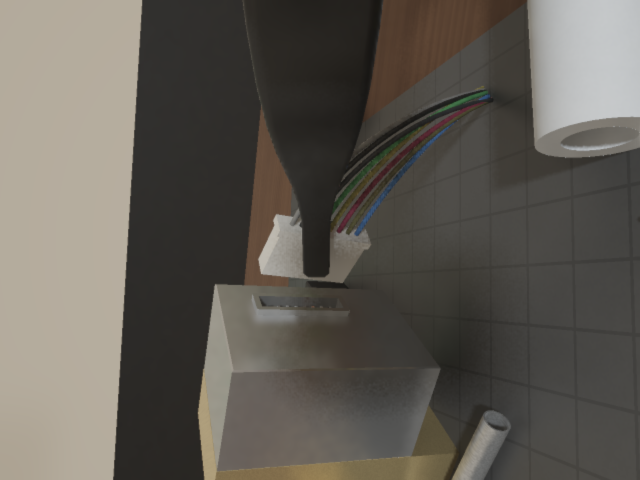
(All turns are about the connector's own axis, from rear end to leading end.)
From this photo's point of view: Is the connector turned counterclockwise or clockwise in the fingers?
Counterclockwise

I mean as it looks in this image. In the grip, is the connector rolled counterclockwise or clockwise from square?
Counterclockwise
